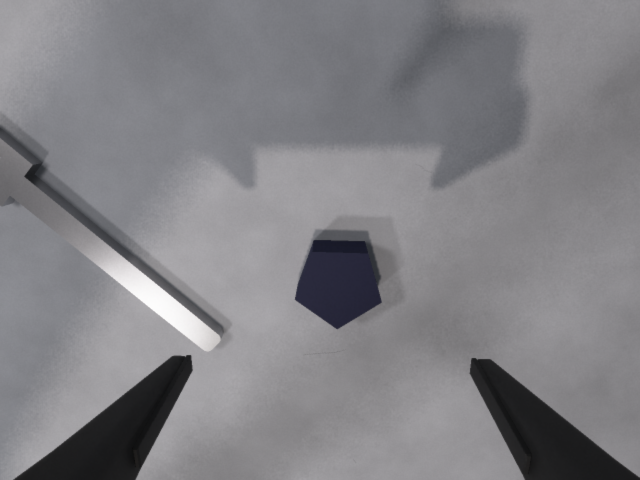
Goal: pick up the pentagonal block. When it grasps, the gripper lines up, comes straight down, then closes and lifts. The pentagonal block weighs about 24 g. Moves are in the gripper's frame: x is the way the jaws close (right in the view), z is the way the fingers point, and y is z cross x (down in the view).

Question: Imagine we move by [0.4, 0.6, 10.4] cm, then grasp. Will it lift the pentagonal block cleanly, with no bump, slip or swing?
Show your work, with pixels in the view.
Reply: Open fingertips: [261, 261] and [415, 262]
Their height above the table: 0.6 cm
Way in: clear.
The fingers overlap it by 1.4 cm from their tips.
Width at the pads: 3.5 cm
Once gripped, the pads press on it about 20° from head-on.
Weight: about 24 g
Center of mass: [338, 280], 0.9 cm horizontally from the middle of where it's gripped
The pads can hold that.
Answer: Yes.

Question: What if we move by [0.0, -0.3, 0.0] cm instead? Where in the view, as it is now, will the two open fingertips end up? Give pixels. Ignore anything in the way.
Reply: [191, 352] and [471, 355]

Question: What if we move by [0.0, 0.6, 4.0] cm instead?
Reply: [225, 317] and [436, 319]

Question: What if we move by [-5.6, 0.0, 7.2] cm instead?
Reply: [122, 271] and [298, 272]

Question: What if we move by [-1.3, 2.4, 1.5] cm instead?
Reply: [176, 397] and [412, 400]
